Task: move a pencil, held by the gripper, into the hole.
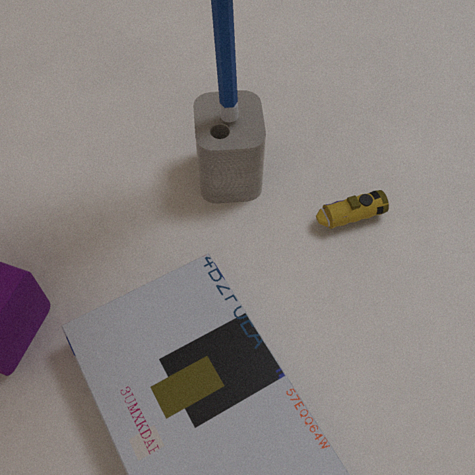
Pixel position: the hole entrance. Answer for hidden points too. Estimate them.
(219, 131)
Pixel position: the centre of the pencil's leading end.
(229, 117)
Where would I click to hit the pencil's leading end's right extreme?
(236, 117)
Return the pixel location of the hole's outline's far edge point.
(219, 124)
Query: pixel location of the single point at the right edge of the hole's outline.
(229, 131)
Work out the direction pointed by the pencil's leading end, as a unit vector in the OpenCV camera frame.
[0.04, 0.56, 0.83]
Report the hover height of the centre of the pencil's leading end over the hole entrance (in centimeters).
0.2 cm
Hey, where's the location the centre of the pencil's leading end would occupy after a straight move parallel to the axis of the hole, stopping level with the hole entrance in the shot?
(229, 119)
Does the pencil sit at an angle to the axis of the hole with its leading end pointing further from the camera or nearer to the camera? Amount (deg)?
nearer, 2°
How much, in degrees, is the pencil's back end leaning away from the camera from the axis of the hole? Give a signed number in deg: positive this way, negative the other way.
2
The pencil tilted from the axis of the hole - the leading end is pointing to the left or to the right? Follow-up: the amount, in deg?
right, 2°
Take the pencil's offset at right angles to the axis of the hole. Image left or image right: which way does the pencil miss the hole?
Image right
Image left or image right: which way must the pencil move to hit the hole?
Image left
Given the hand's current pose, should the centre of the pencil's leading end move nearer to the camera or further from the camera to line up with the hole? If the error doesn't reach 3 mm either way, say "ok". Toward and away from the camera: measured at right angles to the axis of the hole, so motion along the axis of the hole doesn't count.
nearer
